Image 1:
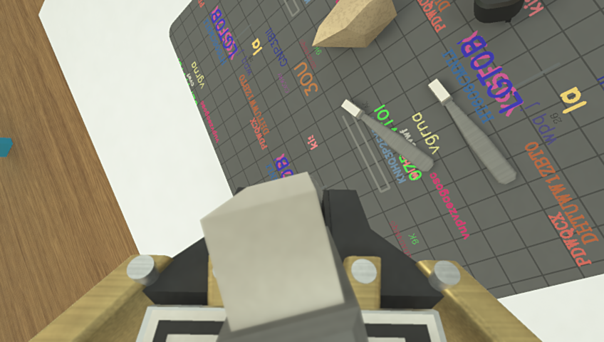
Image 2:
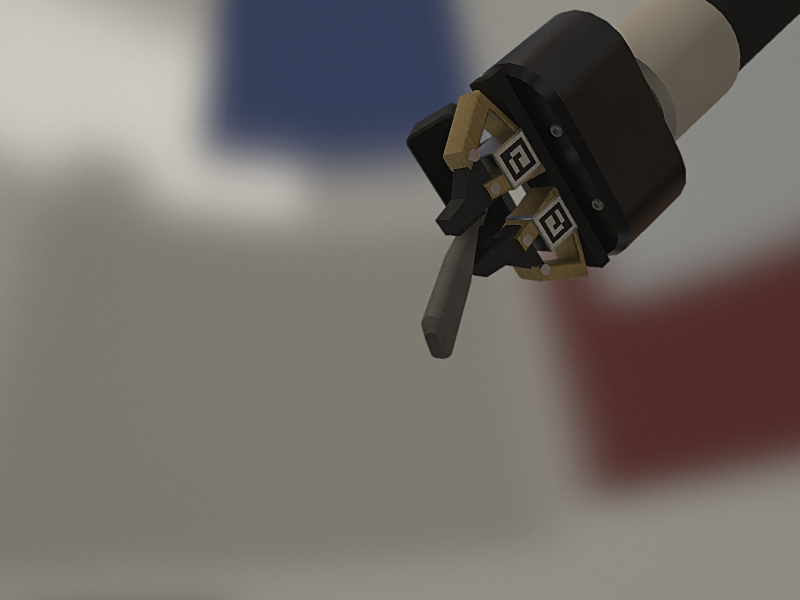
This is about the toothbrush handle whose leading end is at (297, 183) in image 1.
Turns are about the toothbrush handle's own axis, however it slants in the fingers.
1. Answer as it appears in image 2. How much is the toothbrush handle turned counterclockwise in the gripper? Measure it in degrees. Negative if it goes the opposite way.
-16
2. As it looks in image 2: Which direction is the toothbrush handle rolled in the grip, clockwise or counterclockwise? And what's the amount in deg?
clockwise, 16°
